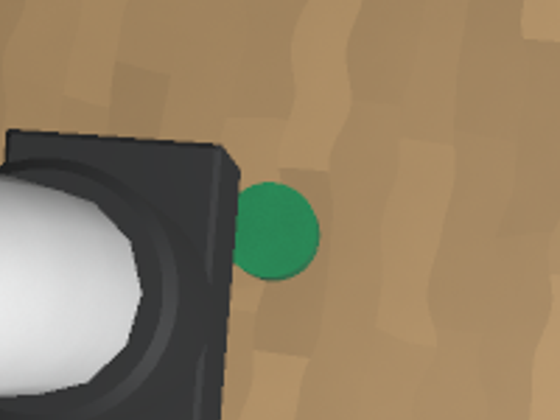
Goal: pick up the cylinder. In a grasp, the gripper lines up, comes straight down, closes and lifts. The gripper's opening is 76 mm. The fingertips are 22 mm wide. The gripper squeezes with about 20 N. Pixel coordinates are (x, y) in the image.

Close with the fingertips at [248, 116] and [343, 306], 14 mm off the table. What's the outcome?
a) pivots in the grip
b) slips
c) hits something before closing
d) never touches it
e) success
e
